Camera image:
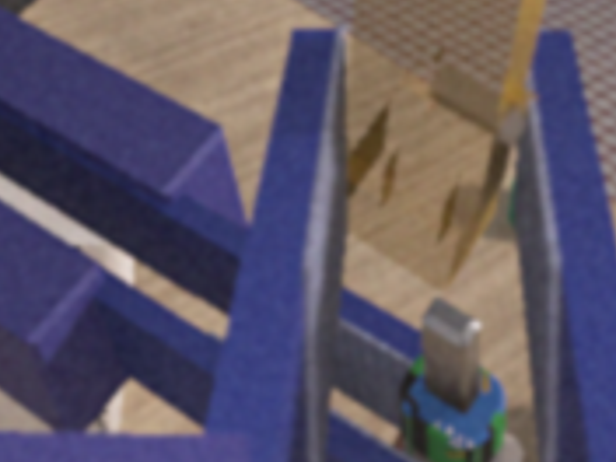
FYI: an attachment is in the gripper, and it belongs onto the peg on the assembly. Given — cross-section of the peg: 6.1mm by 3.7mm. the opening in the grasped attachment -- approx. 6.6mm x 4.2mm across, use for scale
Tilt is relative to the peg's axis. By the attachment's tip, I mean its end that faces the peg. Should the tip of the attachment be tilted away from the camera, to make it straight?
No
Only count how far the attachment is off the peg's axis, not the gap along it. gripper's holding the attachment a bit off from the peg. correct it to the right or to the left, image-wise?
to the right
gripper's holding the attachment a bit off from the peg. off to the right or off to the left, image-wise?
to the left
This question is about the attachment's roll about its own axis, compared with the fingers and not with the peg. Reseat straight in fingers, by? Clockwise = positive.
-30.8°
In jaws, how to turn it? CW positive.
-30.8°
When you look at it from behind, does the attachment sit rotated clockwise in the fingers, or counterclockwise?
clockwise
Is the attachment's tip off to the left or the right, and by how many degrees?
The left, 5.9°
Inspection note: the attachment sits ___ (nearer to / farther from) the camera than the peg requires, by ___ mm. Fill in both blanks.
Nearer to, 4.4 mm
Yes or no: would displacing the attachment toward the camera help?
No
